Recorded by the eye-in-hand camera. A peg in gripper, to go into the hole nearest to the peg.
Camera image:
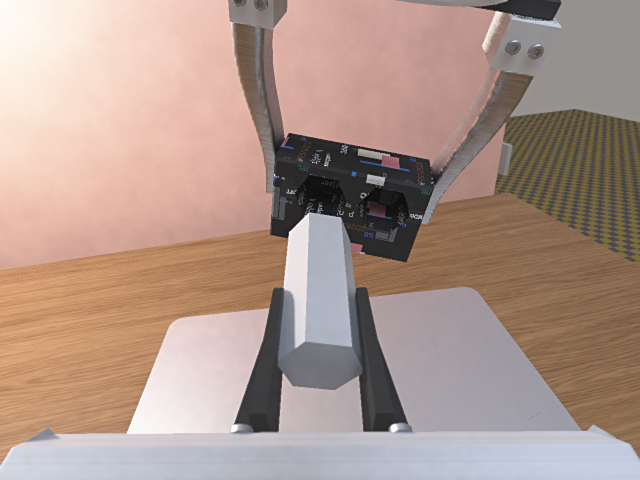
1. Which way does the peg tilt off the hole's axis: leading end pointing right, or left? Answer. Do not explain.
left
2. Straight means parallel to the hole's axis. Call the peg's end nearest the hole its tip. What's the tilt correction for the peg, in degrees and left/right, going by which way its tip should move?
9° right
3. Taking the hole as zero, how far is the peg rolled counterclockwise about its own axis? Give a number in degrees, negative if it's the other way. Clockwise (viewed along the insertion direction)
-3
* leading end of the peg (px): (319, 236)
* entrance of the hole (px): (320, 199)
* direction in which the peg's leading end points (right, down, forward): [0.00, -0.62, 0.79]
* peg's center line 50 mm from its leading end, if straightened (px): (296, 327)
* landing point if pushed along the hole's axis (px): (329, 201)
